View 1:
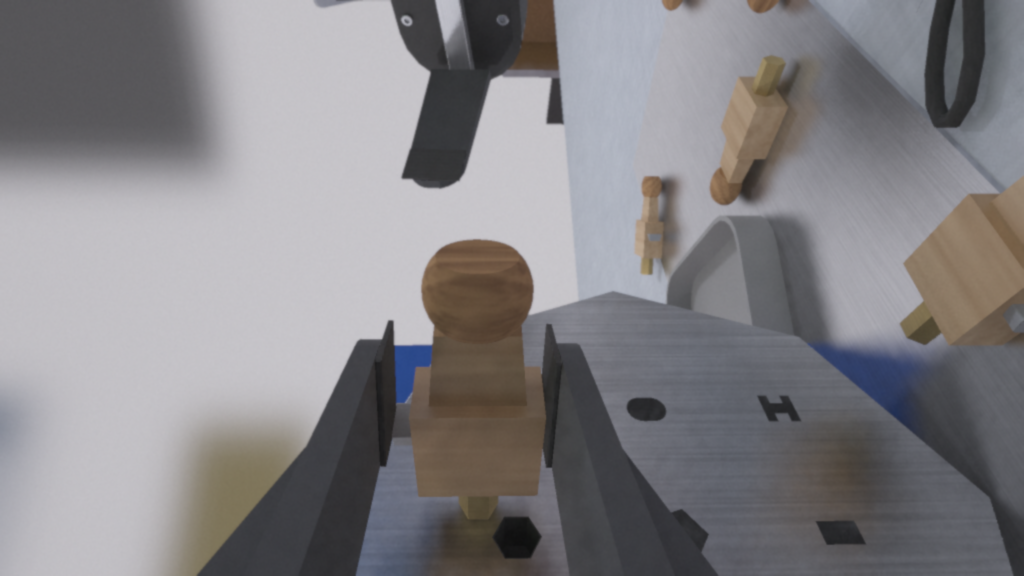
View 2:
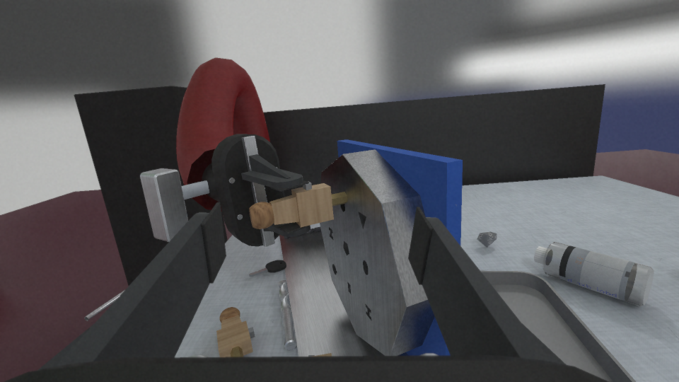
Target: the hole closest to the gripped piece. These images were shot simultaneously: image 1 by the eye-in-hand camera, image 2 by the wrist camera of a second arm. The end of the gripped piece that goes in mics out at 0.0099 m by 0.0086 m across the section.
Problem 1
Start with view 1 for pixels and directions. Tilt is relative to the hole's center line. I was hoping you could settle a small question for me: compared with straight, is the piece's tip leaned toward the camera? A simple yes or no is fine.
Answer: Yes
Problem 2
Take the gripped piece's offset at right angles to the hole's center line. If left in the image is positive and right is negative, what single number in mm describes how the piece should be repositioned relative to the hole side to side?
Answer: -9.6 mm
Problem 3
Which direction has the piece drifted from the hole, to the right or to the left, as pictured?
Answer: It has drifted to the left.
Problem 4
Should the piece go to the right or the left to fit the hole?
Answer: It should go to the right.
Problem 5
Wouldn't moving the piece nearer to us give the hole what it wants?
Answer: Yes
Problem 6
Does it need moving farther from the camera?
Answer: No.
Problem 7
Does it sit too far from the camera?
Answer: Yes.
